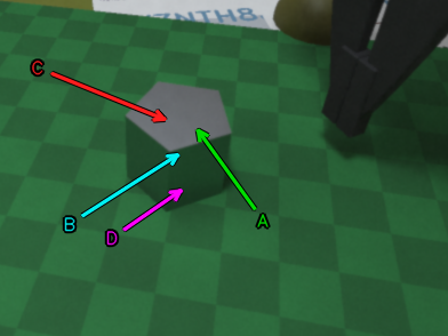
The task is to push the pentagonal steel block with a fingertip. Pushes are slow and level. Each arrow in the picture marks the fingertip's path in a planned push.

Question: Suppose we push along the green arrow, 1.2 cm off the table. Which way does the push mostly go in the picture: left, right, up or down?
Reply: up

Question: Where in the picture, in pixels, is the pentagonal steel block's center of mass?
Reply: [178, 144]

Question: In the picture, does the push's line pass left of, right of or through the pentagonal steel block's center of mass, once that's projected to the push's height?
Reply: Right of it

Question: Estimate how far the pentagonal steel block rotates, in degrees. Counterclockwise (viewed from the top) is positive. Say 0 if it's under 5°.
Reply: 64
